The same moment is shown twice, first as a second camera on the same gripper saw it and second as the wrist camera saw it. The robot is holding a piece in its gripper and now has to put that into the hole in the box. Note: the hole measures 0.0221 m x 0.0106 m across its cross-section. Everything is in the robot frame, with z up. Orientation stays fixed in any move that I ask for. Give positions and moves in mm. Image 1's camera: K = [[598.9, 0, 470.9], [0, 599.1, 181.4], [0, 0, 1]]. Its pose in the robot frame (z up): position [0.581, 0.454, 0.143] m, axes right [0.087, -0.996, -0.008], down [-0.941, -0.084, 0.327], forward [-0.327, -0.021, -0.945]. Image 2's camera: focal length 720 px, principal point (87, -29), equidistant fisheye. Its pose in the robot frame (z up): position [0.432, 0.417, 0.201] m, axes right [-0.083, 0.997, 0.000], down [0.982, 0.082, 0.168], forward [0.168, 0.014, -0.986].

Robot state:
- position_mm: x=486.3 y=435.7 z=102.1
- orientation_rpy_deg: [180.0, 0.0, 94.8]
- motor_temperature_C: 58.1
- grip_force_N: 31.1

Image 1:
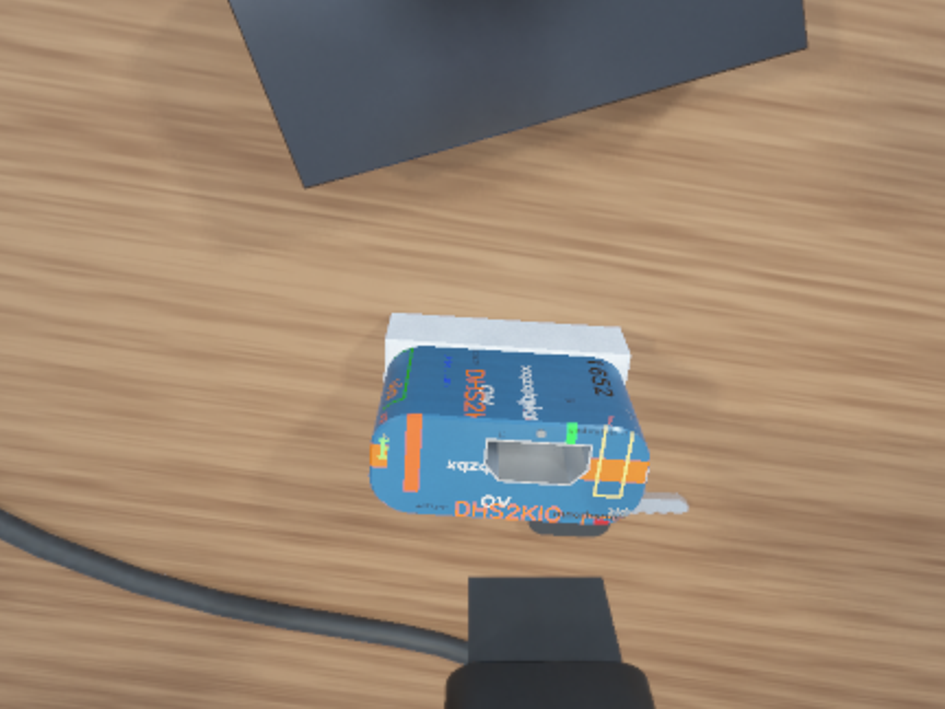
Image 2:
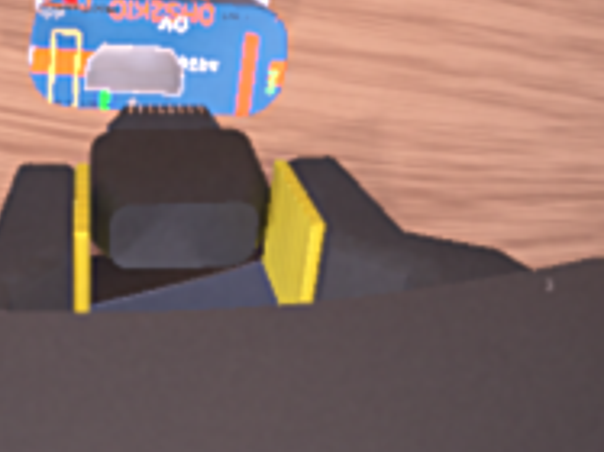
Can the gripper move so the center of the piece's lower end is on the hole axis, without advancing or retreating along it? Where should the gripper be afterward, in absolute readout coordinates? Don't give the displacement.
x=484.5 y=432.0 z=102.1
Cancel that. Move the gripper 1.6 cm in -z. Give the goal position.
x=486.3 y=435.7 z=86.1
